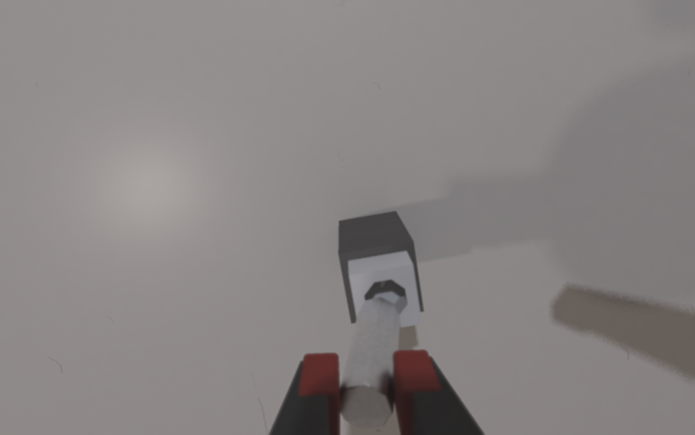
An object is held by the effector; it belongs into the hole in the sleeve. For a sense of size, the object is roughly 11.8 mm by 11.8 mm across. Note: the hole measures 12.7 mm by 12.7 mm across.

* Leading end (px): (379, 315)
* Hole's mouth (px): (385, 300)
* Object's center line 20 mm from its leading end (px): (372, 355)
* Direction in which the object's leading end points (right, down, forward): [0.15, -0.33, 0.93]
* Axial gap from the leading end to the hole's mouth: 0.003 m
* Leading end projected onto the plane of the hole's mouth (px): (378, 310)
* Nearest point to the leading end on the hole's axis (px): (386, 304)
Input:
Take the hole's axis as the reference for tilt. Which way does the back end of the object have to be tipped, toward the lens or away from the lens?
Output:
Toward the lens
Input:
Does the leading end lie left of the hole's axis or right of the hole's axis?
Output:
Left
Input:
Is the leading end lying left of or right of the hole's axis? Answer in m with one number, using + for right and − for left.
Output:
-0.003
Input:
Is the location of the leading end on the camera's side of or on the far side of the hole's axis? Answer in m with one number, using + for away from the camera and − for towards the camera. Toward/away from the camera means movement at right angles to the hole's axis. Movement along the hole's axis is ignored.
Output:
0.003
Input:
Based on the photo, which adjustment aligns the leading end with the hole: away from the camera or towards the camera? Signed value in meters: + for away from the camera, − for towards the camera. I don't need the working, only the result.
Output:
-0.003
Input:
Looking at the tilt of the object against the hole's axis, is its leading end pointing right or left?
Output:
Right
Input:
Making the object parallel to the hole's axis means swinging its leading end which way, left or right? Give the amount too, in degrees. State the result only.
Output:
11° left
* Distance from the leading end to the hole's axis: 0.004 m
